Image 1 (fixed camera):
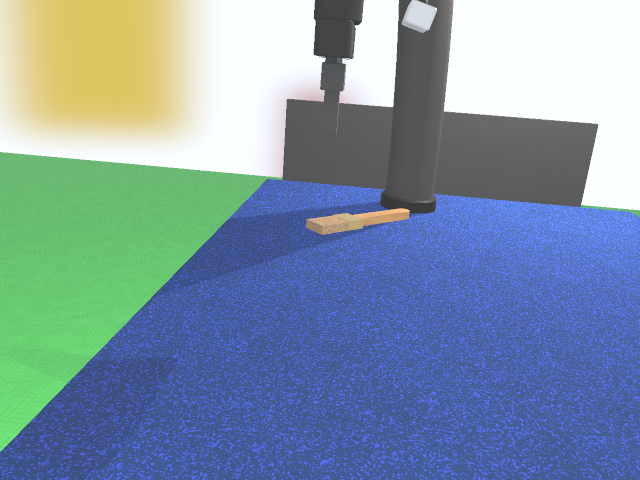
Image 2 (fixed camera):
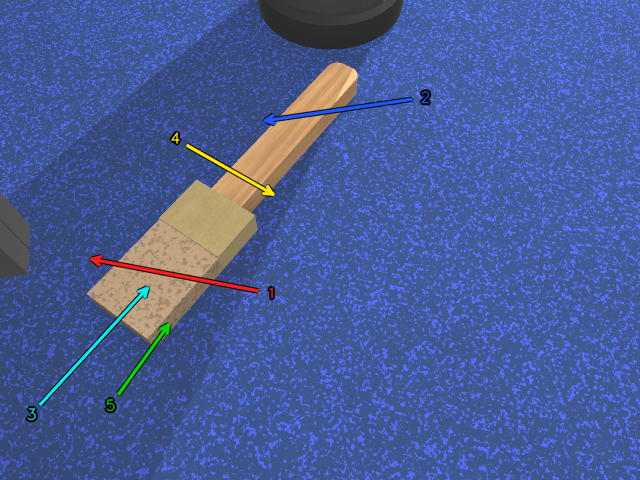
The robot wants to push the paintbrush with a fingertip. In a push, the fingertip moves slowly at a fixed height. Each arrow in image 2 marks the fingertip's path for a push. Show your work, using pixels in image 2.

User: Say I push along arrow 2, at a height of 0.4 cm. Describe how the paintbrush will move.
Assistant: Center of mass: (232, 199)
Path: (411, 99) to (265, 120)
Looking along the push, its line passes 4.8 cm right of the center of mass.
Pushing on the right turns it counterclockwise.
Answer: It slides, and turns counterclockwise by about 25° (seen from above).
